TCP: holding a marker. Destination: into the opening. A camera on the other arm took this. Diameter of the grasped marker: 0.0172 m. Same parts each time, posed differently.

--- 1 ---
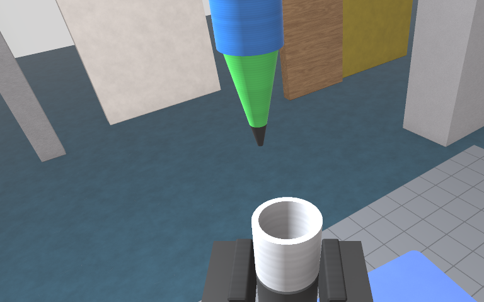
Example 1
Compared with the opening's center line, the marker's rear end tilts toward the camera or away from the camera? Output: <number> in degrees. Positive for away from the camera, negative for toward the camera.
-2
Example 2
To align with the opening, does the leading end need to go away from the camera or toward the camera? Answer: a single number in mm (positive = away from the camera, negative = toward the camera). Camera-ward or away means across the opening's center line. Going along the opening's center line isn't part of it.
-8.8
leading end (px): (260, 144)
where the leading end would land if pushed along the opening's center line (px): (263, 202)
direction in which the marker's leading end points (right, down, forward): [0.04, 0.79, 0.62]
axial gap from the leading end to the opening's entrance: 22.7 mm

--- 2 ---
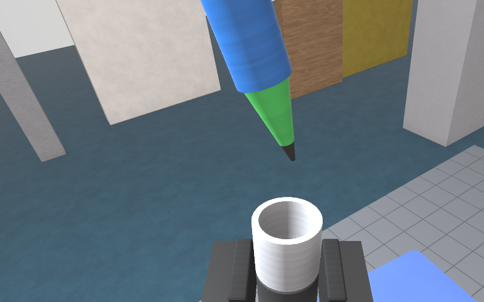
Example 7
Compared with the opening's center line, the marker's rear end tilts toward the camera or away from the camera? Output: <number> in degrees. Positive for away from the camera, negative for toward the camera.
-1
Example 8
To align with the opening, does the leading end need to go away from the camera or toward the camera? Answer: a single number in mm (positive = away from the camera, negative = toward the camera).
-16.5
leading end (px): (293, 159)
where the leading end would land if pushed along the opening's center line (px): (292, 188)
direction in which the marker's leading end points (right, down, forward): [0.29, 0.76, 0.58]
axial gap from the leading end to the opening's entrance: 12.3 mm

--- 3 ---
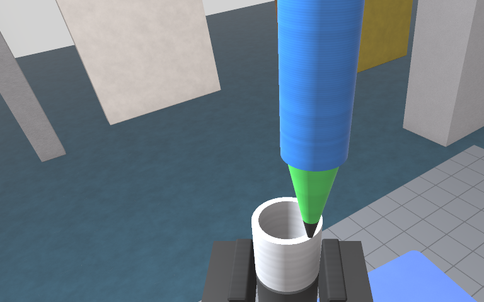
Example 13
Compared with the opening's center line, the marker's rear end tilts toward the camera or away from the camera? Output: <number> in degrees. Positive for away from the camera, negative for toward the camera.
0
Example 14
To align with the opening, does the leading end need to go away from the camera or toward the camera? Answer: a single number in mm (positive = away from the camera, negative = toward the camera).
7.9
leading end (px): (310, 236)
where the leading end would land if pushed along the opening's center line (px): (310, 236)
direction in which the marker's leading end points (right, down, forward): [0.01, 0.81, 0.59]
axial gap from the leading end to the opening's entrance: 0.2 mm

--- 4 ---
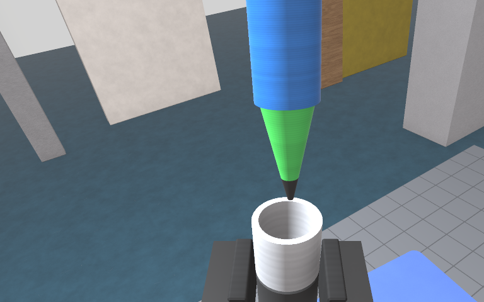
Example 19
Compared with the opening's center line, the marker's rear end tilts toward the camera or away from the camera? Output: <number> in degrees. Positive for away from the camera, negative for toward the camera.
7
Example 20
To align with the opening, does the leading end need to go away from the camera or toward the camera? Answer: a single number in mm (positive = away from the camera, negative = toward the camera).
3.3
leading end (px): (290, 198)
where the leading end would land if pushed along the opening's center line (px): (290, 225)
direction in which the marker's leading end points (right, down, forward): [0.03, 0.87, 0.48]
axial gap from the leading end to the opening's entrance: 10.9 mm

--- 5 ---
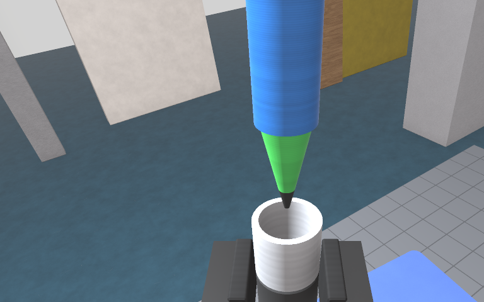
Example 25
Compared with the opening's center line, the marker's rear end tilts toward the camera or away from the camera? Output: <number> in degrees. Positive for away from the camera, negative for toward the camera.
0
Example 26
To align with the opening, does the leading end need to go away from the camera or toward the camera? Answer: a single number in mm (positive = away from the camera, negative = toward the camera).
0.0
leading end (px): (286, 206)
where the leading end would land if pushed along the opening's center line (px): (287, 218)
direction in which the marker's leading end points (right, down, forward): [0.01, 0.81, 0.59]
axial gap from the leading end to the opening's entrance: 5.1 mm

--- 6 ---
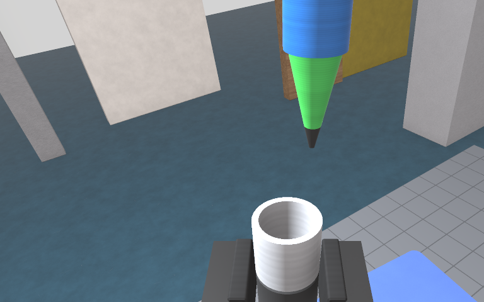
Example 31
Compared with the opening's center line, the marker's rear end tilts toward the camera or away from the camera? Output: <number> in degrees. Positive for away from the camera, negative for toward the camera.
0
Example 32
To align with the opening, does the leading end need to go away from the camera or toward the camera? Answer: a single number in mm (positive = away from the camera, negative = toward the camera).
-10.1
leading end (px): (311, 146)
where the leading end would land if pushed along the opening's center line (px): (309, 200)
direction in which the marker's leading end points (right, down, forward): [0.01, 0.81, 0.59]
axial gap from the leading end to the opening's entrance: 21.1 mm

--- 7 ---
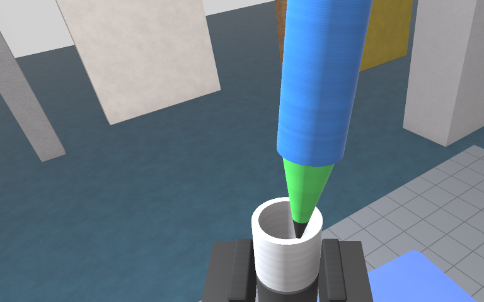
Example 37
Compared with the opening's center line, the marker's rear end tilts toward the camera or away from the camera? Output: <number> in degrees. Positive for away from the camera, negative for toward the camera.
3
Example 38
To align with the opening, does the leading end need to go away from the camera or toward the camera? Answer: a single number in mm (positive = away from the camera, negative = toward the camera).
9.0
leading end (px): (298, 236)
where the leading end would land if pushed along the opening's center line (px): (298, 238)
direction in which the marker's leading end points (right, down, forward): [-0.08, 0.83, 0.55]
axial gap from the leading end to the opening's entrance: 0.8 mm

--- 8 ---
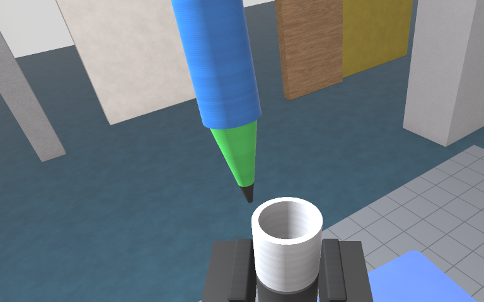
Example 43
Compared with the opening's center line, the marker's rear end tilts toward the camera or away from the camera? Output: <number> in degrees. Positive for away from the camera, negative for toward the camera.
5
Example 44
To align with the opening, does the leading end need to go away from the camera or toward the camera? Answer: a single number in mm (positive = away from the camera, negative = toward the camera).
-7.0
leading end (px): (250, 201)
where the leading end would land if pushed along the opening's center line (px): (250, 207)
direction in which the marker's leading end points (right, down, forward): [0.12, 0.85, 0.51]
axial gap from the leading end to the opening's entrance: 2.4 mm
